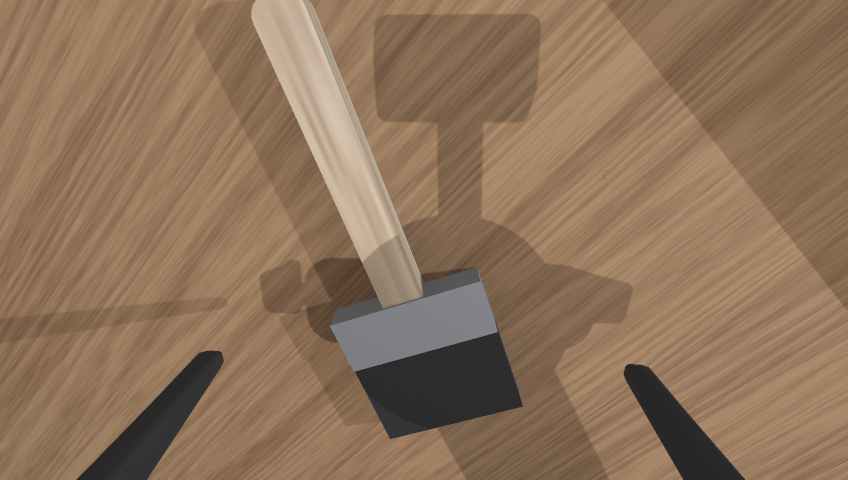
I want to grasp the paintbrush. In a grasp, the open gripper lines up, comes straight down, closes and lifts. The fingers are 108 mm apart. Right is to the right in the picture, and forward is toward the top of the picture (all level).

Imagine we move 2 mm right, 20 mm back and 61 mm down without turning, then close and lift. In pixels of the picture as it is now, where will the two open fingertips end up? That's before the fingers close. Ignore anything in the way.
(305, 301) and (557, 309)

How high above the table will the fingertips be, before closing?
9 mm

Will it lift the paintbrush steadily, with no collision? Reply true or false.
true

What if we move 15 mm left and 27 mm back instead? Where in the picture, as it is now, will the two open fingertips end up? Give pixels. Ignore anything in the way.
(191, 430) and (556, 442)

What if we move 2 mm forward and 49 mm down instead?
(284, 269) and (567, 278)
